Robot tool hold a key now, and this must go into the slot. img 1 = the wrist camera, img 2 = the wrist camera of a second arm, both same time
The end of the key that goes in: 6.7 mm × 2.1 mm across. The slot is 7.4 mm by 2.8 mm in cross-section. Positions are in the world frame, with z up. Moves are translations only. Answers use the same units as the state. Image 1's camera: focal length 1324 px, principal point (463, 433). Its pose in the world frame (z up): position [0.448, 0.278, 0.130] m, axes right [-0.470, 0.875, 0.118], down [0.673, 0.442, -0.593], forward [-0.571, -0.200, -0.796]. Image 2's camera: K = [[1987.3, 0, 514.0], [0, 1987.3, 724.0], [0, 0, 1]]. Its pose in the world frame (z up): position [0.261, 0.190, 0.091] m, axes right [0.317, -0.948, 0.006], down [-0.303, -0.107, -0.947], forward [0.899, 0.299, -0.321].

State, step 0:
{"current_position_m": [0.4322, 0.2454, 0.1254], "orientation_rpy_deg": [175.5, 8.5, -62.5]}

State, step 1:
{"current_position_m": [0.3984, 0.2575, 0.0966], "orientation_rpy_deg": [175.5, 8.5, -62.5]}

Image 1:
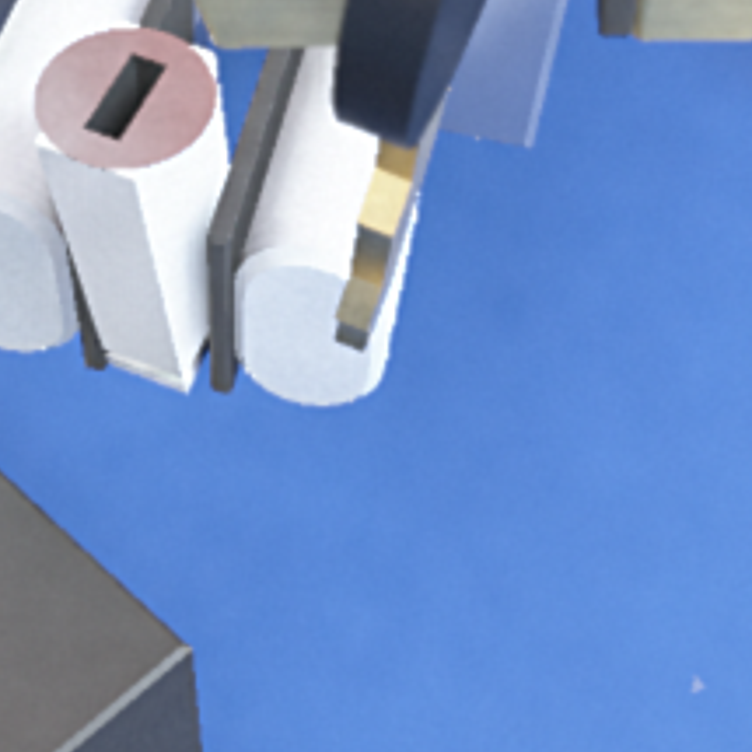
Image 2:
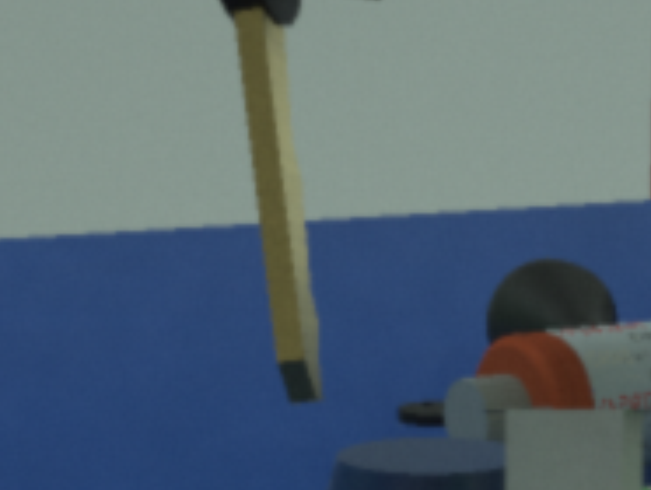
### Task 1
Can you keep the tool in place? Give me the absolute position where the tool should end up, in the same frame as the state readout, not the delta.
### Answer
[0.3984, 0.2575, 0.0966]
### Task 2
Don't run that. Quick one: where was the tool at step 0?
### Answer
[0.4322, 0.2454, 0.1254]
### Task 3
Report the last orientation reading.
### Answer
[175.5, 8.5, -62.5]
